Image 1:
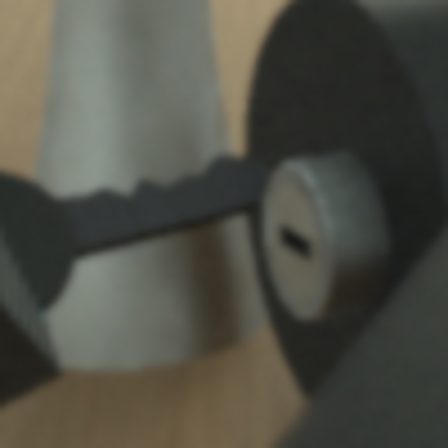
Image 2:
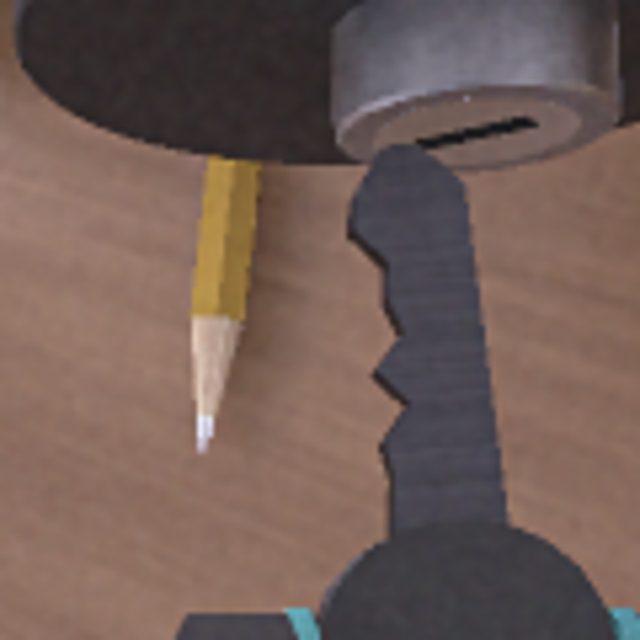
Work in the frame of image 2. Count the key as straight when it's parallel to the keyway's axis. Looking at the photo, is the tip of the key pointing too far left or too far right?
It's pointing too far left.
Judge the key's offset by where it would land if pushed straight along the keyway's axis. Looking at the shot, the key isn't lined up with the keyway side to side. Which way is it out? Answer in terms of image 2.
Left
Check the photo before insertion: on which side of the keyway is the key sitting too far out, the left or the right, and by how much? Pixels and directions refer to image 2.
The left, 5 mm
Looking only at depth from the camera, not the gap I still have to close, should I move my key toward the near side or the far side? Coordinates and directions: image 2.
Toward the far side.
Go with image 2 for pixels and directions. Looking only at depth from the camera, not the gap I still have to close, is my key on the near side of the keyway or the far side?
It's on the near side.
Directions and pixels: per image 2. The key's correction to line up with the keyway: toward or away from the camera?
Away
